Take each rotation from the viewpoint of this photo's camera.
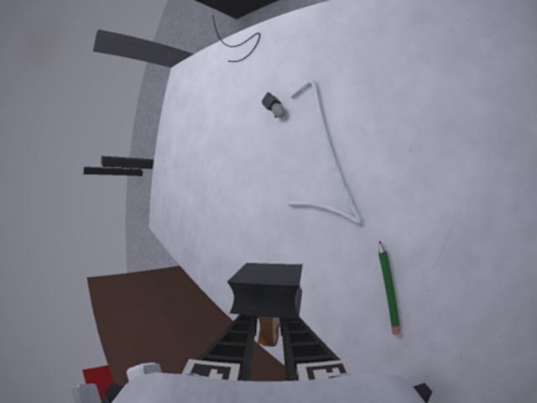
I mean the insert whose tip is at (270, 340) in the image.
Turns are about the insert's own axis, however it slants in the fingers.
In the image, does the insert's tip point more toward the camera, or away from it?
away

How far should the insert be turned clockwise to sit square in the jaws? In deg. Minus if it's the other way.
-10
